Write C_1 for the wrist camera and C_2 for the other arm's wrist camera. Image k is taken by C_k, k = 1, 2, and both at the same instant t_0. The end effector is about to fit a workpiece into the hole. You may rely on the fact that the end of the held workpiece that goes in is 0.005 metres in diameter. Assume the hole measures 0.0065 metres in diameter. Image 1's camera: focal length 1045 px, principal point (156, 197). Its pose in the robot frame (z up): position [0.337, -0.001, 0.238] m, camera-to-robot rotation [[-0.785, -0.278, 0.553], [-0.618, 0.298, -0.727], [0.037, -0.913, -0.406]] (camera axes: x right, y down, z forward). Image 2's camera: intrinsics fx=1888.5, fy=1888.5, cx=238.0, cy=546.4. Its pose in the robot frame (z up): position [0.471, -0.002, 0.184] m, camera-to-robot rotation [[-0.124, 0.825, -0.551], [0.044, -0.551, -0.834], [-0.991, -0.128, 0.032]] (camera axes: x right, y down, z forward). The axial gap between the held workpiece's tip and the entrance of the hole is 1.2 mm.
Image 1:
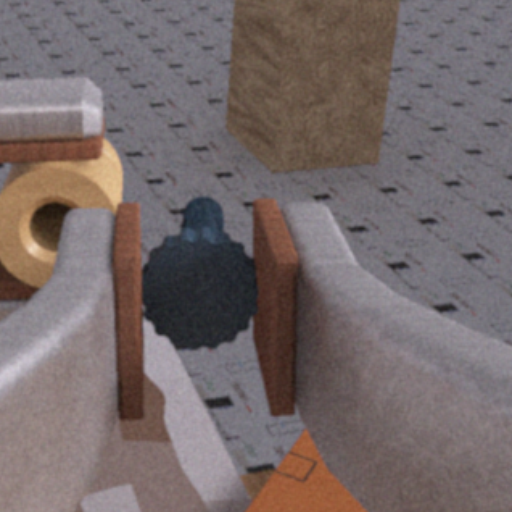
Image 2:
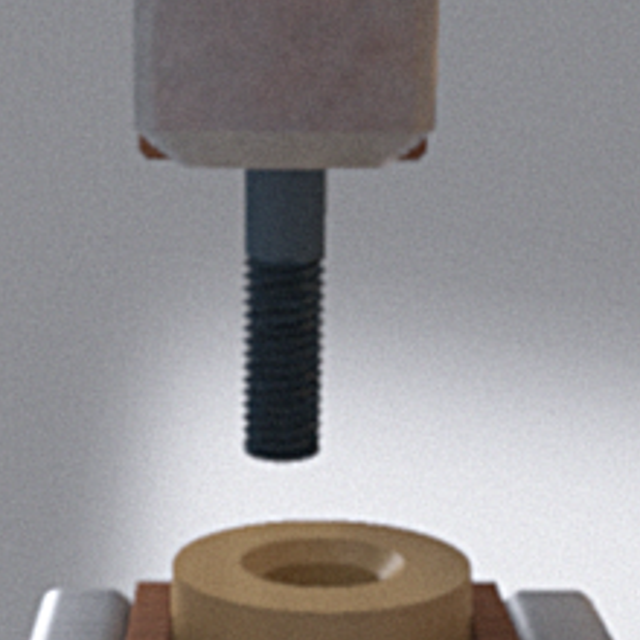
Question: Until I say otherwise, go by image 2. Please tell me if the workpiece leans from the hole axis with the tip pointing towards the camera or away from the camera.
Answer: Away

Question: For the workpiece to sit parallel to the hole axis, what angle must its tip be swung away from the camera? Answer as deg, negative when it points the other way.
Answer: -4

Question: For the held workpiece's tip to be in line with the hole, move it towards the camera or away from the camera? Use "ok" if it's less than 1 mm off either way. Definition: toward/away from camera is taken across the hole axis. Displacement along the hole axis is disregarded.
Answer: Towards

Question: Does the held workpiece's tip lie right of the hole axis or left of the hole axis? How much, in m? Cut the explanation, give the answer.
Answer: 0.002 m left

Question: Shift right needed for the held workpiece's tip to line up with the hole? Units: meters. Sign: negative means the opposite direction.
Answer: 0.002

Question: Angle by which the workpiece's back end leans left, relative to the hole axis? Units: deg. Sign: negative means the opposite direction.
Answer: 0

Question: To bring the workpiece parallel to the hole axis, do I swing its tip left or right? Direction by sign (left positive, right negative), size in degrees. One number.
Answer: 0
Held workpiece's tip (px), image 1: (203, 214)
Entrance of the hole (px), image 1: (54, 230)
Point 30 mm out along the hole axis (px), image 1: (28, 335)
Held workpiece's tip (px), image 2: (281, 451)
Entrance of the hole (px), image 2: (321, 561)
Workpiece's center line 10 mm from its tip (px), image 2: (284, 292)
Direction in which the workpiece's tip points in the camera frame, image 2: [-0.01, 0.93, 0.37]
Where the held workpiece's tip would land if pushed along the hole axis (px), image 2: (281, 470)
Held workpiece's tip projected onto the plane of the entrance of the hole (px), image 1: (202, 211)
